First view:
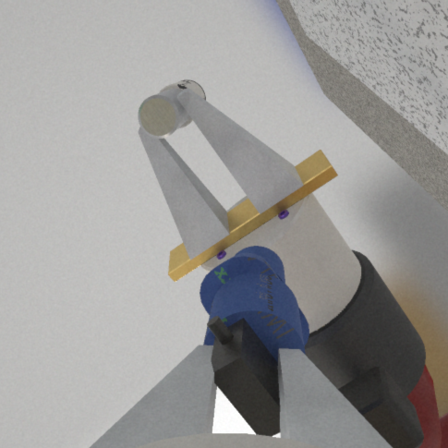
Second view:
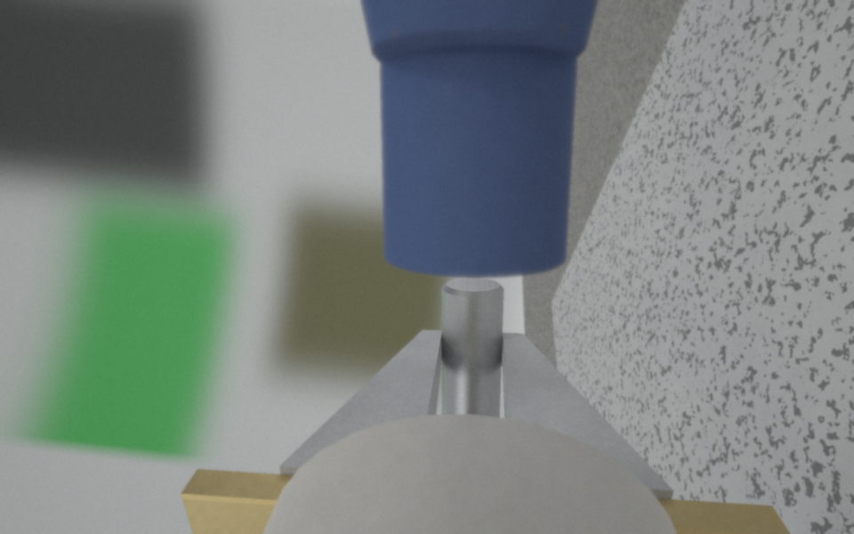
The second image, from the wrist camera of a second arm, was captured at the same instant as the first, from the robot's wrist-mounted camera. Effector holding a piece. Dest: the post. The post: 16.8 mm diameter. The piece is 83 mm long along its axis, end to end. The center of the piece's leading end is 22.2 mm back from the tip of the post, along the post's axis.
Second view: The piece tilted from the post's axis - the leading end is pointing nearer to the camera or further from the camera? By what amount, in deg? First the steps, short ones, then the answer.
If it were straight, the piece would be seen about 78° from end-on
It's seen about 79° from end-on
Its back end leans 79 - 78 = 1° further from the camera, so its leading end points nearer to the camera
Final answer: Nearer, 1 degree
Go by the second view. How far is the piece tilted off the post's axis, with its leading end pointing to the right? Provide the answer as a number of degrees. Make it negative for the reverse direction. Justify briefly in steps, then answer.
Leading end at (473, 257)
20 mm back along its center line: (476, 84)
If it were straight, that would be at (476, 83)
The difference has a component of 0.2 px to the left
At about 8.89 px/mm, that's 0.2 / 8.89 = 0.0 mm
Its back end leans asin(0.0 / 20) = 0° that way
Final answer: 0
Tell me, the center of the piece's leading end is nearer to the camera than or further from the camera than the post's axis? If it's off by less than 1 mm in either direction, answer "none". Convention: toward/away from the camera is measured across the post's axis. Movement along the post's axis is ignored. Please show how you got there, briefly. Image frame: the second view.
The second view: leading end at (473, 257), post at (472, 284)
The first view: leading end at (256, 271), post at (158, 117)
Let g be the gap along the axis, d the offset away from the second view's camera, and s the offset to the right in the second view
s ≈ 0.0 mm
In the second view it looks 3.2 mm out along the axis: 0.96 g + 0.26 d = 3.2
In the first view it looks 68.5 mm across the axis (down is positive): -0.99 d - 0.12 s = 68.5
Solving: g = 22.1 mm, d = -69.2 mm
Final answer: Nearer
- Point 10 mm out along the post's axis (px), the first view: (153, 120)
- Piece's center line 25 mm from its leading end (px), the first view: (255, 298)
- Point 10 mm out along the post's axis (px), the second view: (473, 247)
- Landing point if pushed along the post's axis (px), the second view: (470, 421)
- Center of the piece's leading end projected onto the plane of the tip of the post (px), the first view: (256, 252)
